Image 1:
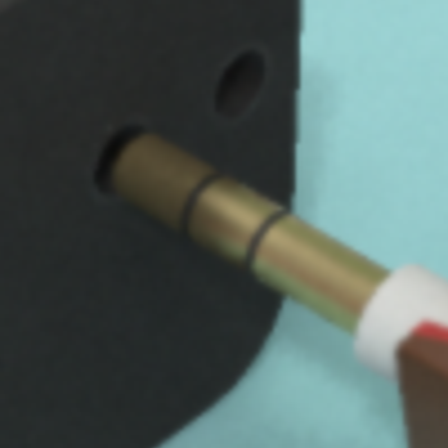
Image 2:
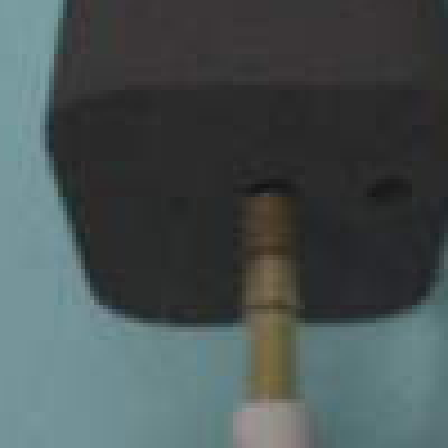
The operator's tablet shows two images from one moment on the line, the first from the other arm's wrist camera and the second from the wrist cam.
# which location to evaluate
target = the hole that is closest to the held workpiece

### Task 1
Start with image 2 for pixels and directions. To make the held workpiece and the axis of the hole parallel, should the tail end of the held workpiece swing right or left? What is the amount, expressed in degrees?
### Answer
0°
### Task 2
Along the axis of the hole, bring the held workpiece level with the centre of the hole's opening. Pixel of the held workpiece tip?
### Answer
(269, 190)
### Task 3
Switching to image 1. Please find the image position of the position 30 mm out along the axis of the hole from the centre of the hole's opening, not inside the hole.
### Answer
(380, 311)
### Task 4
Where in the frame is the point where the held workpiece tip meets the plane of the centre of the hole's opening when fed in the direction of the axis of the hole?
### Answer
(118, 154)
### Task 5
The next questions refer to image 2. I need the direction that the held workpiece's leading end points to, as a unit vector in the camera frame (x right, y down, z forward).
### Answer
[-0.01, -0.78, 0.62]
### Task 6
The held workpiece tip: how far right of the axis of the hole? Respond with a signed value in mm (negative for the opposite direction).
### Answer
0
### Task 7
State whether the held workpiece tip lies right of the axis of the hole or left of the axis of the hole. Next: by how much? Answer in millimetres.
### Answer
0 mm
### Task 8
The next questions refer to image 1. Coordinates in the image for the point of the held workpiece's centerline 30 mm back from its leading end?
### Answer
(392, 315)
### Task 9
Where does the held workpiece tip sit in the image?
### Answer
(131, 161)
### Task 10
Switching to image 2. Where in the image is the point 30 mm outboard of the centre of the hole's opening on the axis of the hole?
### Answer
(276, 406)
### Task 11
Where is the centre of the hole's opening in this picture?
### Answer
(272, 193)
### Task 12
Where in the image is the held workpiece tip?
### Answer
(269, 200)
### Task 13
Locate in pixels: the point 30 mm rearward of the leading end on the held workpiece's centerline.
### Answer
(272, 416)
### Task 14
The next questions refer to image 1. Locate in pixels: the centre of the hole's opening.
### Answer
(122, 159)
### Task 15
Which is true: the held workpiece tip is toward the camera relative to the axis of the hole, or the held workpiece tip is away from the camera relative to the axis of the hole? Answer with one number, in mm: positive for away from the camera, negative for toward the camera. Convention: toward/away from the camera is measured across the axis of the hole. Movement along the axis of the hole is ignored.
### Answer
-1
